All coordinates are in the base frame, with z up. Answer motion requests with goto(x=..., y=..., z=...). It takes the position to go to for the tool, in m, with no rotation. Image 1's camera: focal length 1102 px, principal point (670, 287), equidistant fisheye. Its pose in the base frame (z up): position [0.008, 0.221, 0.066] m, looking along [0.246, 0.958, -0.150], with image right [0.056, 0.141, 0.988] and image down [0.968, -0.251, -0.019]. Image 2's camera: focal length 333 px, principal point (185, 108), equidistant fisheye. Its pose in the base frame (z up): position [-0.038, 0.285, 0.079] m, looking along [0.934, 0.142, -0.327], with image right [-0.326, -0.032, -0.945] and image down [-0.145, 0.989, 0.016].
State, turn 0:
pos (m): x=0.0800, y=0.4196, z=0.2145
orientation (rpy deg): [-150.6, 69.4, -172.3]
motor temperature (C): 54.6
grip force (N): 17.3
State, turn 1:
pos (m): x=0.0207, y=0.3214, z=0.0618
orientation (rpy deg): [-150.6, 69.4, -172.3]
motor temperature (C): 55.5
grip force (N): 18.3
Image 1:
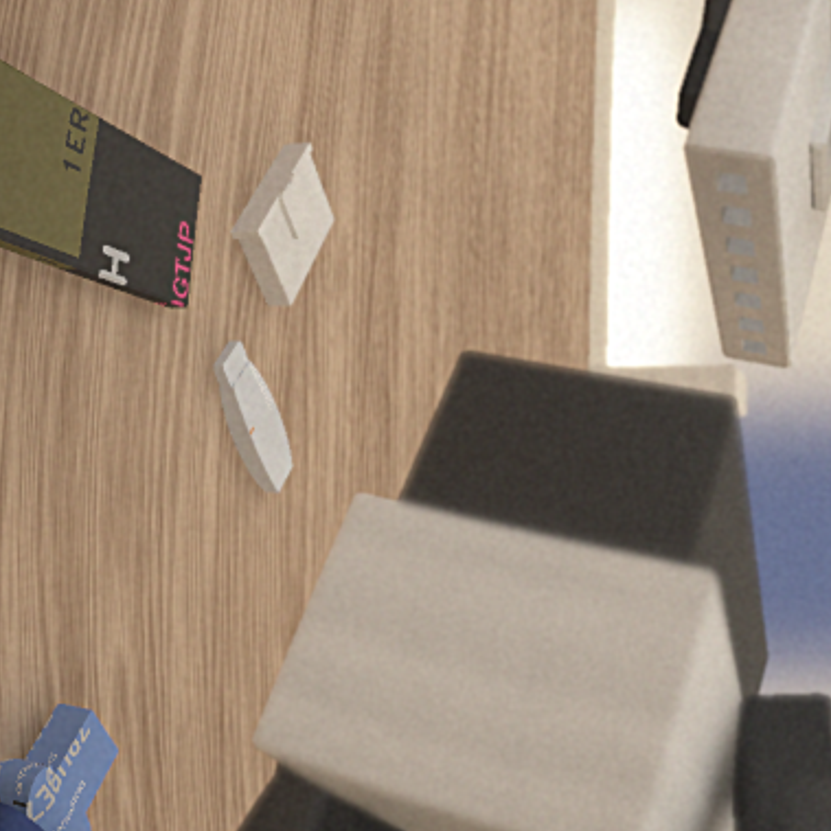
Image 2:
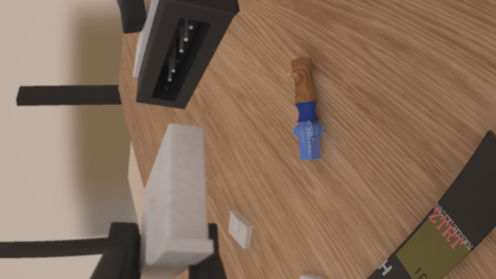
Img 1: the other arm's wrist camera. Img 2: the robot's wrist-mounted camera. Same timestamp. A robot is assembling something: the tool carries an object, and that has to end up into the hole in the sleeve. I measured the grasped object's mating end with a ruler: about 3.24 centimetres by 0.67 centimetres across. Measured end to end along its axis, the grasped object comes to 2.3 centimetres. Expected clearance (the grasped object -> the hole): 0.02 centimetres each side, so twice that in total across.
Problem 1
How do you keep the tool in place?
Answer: goto(x=0.0207, y=0.3214, z=0.0618)
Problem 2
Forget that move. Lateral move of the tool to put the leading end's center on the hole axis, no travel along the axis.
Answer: goto(x=0.0182, y=0.3196, z=0.0613)
